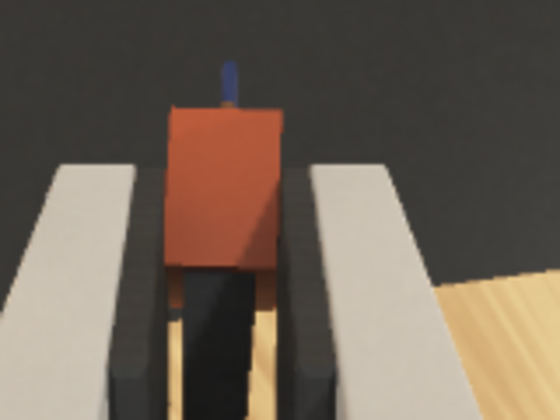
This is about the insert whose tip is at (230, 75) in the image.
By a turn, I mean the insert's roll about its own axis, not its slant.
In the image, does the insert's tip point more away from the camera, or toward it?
Away
